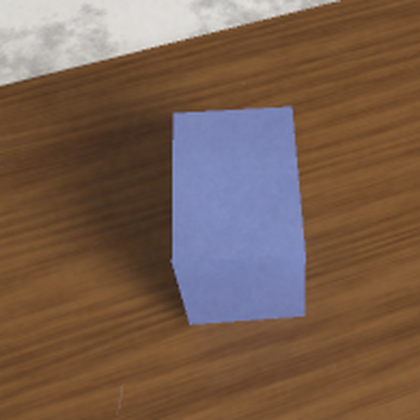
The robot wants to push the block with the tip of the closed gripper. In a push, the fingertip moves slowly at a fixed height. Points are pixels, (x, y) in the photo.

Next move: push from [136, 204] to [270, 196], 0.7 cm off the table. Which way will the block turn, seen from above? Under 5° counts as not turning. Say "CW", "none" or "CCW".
CW
